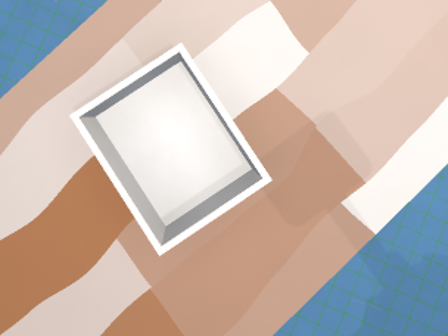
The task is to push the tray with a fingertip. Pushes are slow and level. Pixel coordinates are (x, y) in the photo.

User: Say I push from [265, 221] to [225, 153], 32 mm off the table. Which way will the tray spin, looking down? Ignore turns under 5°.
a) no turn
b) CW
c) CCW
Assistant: c
